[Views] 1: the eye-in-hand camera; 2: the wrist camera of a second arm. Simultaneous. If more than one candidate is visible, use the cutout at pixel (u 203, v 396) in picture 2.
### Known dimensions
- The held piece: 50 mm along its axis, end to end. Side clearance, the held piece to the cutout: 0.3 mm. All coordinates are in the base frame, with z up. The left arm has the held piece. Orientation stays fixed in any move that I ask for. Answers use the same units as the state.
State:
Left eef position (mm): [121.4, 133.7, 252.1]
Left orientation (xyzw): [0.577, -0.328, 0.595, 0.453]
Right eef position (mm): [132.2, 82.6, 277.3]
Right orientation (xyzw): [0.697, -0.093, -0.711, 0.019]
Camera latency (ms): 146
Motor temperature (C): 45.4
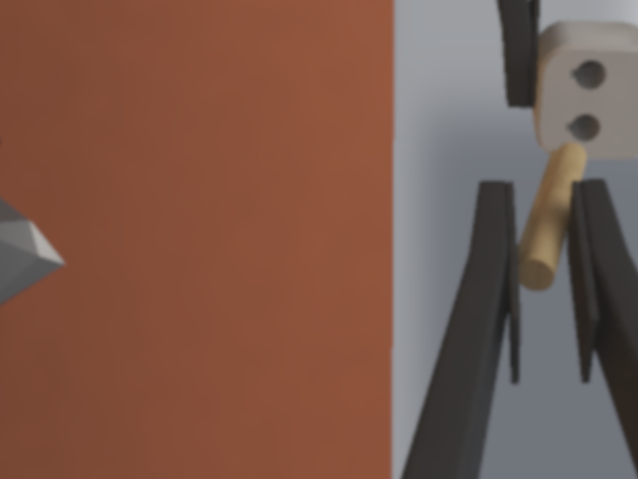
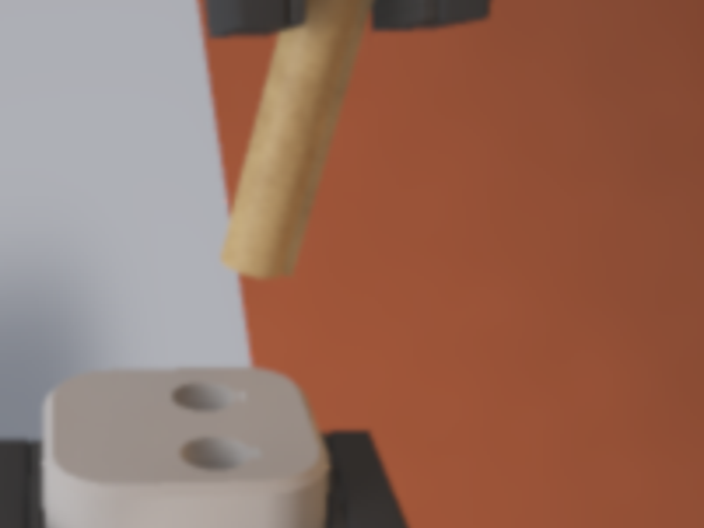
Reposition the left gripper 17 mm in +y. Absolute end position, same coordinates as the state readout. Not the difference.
[121.4, 150.7, 252.1]
